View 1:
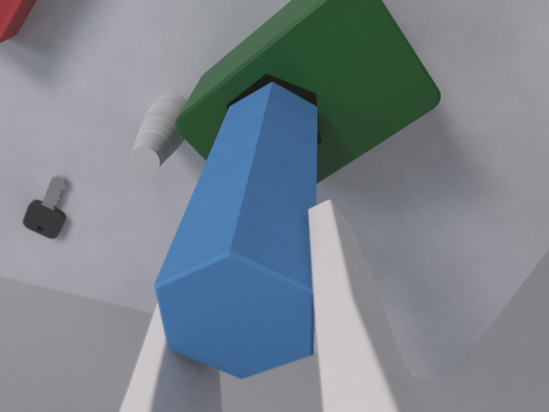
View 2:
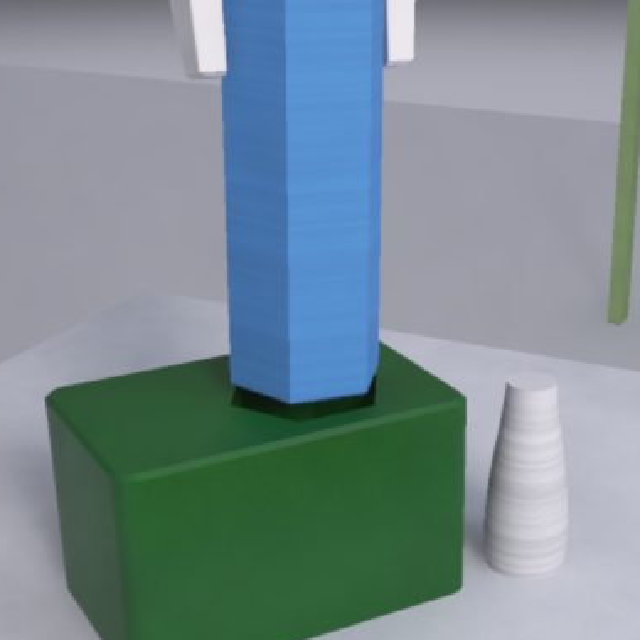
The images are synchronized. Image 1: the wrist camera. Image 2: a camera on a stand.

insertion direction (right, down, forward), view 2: [-0.01, 0.92, 0.40]
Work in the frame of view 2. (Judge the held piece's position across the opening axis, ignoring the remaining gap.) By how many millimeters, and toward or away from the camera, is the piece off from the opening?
1 mm away from the camera.
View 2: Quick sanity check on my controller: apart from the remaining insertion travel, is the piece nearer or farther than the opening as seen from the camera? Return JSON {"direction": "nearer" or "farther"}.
{"direction": "farther"}
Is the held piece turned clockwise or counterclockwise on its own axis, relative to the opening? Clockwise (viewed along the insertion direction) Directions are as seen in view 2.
clockwise
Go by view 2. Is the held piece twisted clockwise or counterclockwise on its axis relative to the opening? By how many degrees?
clockwise, 7.4 degrees
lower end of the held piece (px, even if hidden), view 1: (273, 129)
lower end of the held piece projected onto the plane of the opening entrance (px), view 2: (306, 387)
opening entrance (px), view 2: (305, 389)
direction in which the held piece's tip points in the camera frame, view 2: [-0.03, 0.92, 0.40]
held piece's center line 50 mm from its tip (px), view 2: (304, 173)
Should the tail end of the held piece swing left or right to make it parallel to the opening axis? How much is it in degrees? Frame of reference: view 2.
left, 1.3 degrees
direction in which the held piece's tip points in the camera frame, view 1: [0.08, -0.54, 0.84]
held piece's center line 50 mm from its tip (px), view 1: (260, 198)
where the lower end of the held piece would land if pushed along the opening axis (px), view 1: (274, 126)
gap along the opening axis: 3 mm
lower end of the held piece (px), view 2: (306, 375)
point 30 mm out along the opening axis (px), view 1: (269, 158)
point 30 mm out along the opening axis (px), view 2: (301, 271)
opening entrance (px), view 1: (274, 123)
